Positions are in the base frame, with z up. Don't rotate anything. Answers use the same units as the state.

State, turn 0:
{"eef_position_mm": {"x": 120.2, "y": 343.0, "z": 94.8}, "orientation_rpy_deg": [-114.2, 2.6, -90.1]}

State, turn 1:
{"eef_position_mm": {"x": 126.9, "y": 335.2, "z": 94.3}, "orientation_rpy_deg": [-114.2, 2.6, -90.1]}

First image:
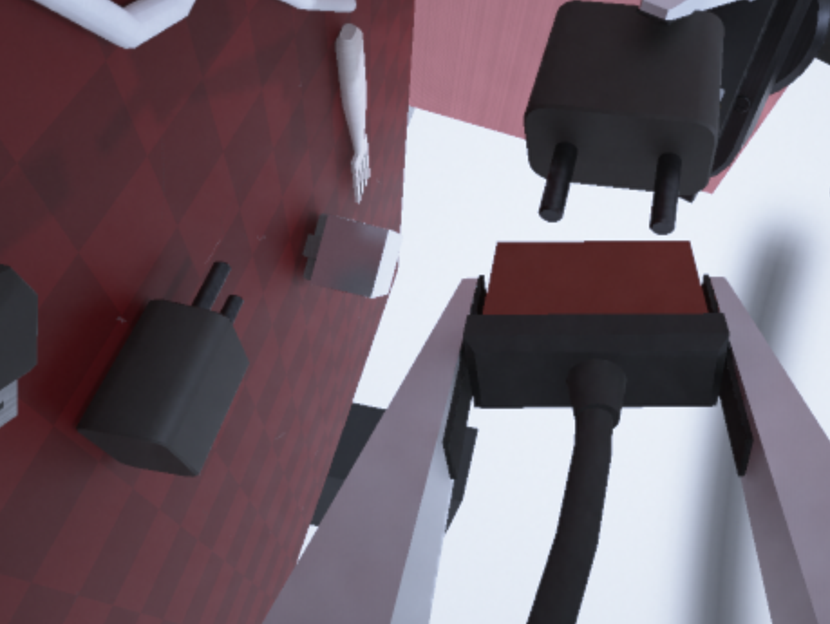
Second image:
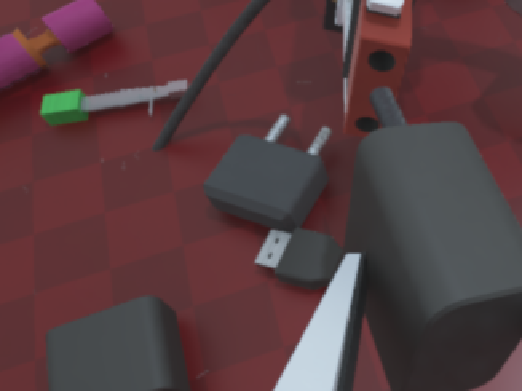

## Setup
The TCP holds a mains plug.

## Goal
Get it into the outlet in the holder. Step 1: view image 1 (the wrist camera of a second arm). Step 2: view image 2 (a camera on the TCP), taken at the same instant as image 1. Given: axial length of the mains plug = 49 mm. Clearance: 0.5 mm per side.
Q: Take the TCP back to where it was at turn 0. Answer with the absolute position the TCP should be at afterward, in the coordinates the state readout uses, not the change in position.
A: {"x": 120.2, "y": 343.0, "z": 94.8}
